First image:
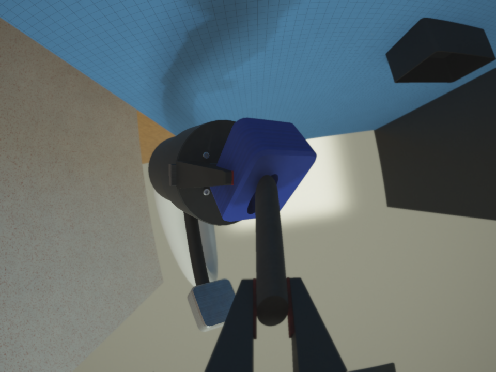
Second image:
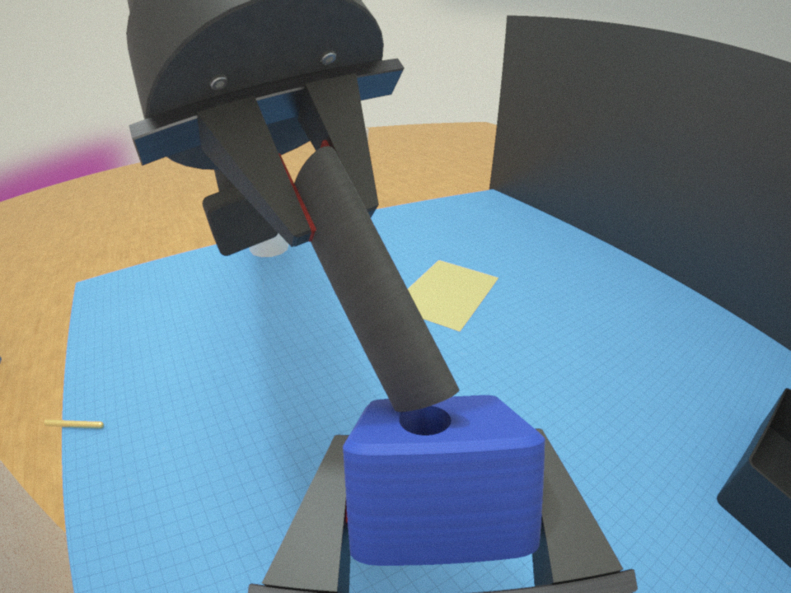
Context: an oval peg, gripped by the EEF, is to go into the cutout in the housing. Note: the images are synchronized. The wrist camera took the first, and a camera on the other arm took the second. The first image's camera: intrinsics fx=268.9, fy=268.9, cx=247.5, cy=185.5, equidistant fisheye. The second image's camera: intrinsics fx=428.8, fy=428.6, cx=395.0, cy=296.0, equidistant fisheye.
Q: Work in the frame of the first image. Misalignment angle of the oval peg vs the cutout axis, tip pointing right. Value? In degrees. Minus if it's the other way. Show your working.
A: Tip at [266, 199]
50 mm back along its center line: [270, 278]
If it were straight, that would be at [308, 277]
The difference has a component of 32.4 px left
At about 2.16 px/mm, that's 32.4 / 2.16 = 15.0 mm
Its back end leans asin(15.0 / 50) = 17° that way, so its tip points right
Answer: +17

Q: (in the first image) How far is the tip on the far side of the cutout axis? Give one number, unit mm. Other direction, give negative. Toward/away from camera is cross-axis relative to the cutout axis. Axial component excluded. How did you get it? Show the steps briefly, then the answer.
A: The first image: tip at [266, 199], cutout at [262, 195]
The second image: tip at [423, 399], cutout at [424, 418]
Let g be the gap along the axis, d the offset away from the first image's camera, and s the offset to the right in the first image
s ≈ 1.4 mm
In the first image it looks 2.9 mm out along the axis: 0.86 g + 0.51 d = 2.9
In the second image it looks 4.8 mm out along the axis: 0.98 g - 0.16 d + 0.15 s = 4.8
Solving: g = 4.4 mm, d = -1.7 mm
Answer: -1.7

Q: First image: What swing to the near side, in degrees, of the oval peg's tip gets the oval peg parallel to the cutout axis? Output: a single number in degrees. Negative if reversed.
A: +19

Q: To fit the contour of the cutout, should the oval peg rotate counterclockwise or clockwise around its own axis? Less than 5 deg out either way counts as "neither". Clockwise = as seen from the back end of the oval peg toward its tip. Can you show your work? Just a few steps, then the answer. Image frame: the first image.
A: Across its tip, its midline runs from [255, 199] to [278, 198]
Matched to the cutout, that would run from [256, 196] to [276, 202]
So it's rolled about 23° counterclockwise
Answer: Clockwise
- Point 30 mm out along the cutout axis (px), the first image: [285, 238]
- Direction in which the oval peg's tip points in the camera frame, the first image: [0.01, -0.67, 0.74]
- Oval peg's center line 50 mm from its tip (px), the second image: [338, 232]
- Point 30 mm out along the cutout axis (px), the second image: [421, 301]
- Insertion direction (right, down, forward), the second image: [0.03, 1.00, -0.07]
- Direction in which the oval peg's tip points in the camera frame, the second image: [0.46, 0.88, -0.11]
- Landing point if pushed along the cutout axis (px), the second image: [424, 416]
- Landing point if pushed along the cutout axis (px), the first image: [263, 193]
